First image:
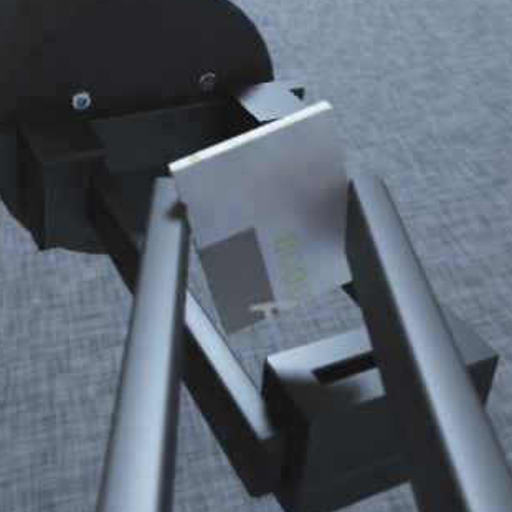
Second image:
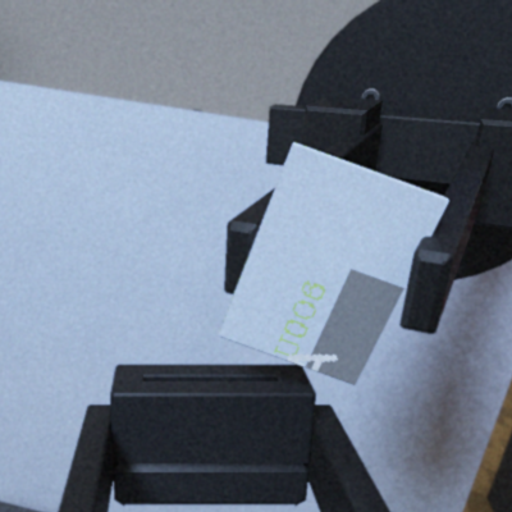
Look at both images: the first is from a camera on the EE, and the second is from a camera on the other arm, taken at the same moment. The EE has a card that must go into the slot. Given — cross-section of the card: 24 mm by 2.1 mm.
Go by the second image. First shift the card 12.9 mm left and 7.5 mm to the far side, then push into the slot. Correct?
No. Tilt the card's rear end 18 degrees left, pivoting on its leading end. Roll it 8 degrees counterclockwise, as seen from its rear end. Then make that move, and push it straight in.
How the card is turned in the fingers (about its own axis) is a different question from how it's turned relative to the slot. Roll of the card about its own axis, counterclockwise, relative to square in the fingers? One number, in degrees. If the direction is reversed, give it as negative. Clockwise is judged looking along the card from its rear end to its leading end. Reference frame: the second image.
+20
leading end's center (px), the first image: [295, 301]
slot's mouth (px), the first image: [384, 355]
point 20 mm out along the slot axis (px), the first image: [405, 251]
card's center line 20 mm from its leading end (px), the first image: [268, 202]
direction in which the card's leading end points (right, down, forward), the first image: [0.25, 0.83, 0.49]
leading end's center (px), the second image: [286, 358]
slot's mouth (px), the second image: [211, 377]
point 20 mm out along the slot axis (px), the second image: [214, 270]
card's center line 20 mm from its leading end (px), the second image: [336, 246]
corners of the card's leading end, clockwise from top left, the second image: [219, 332], [353, 380], [354, 385], [218, 336]
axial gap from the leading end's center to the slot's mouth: 7.4 mm
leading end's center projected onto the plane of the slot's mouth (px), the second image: [283, 398]
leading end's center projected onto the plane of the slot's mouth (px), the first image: [290, 337]
